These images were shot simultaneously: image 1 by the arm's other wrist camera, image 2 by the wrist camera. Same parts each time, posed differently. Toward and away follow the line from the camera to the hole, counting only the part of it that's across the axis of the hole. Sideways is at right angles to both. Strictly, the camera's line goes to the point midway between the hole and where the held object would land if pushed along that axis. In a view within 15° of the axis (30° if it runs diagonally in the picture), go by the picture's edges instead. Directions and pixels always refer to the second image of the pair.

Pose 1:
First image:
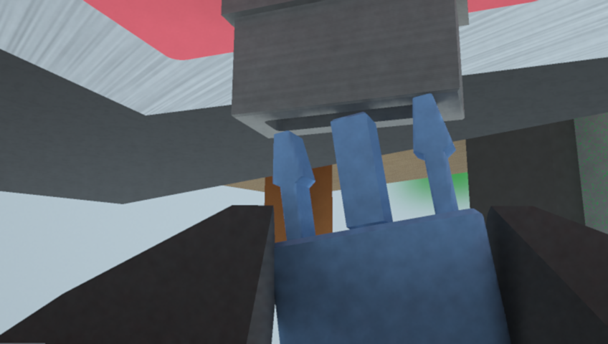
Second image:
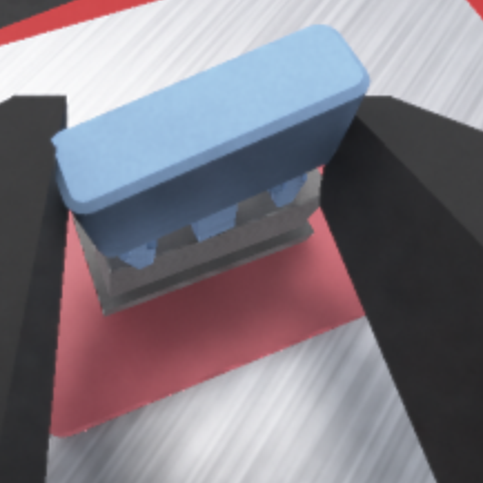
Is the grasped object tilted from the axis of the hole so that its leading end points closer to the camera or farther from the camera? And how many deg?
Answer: 5.3 deg farther
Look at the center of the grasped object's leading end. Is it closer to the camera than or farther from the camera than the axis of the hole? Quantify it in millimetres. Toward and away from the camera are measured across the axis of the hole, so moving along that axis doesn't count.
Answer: 5.4 mm closer
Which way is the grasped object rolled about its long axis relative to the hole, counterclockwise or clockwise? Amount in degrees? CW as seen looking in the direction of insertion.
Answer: 2.1 deg counterclockwise
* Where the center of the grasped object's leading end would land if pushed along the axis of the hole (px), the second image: (205, 219)

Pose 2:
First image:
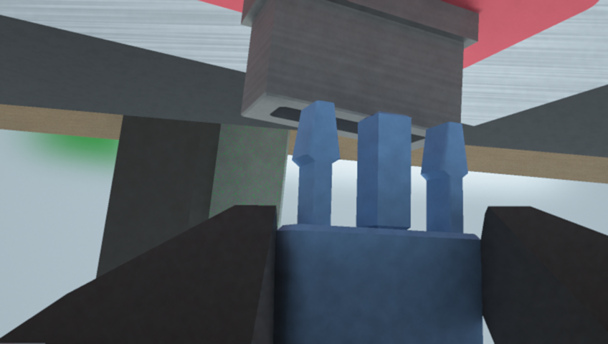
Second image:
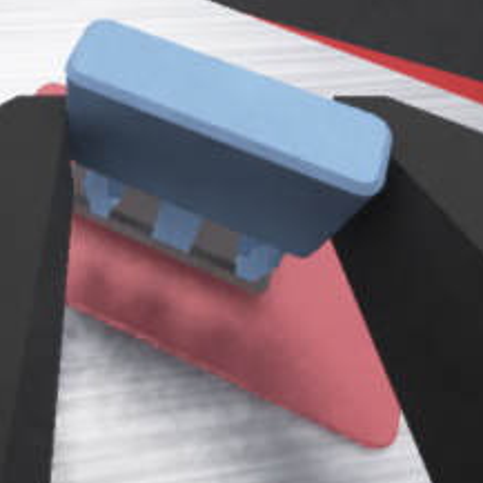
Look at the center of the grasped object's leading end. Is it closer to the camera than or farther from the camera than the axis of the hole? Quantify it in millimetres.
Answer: 14.4 mm closer
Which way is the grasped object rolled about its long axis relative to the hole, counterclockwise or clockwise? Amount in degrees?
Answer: 0.7 deg clockwise
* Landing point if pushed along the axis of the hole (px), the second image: (175, 229)

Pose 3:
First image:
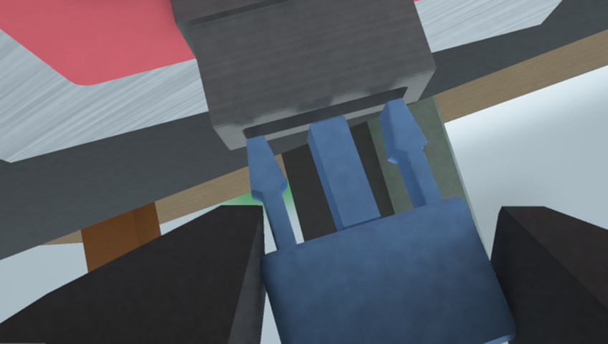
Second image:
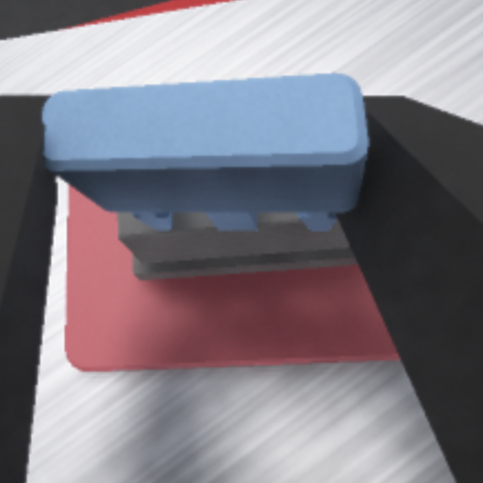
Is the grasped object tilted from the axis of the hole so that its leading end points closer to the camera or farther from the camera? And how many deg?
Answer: 3.8 deg farther
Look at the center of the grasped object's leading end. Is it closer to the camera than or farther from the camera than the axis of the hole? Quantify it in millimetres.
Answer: 6.8 mm closer
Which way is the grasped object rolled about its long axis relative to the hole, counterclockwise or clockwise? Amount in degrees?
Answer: 6.2 deg clockwise
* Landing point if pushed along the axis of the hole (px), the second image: (239, 216)
